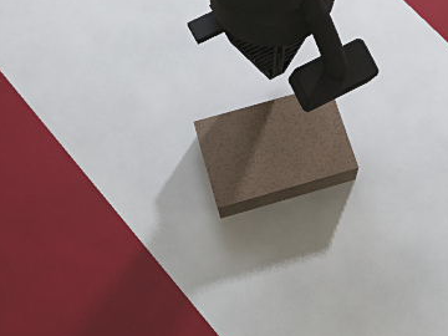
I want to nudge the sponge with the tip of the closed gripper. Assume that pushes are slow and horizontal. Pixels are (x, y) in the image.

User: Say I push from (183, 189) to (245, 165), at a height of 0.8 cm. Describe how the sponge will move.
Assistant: It slides along with almost no turn.
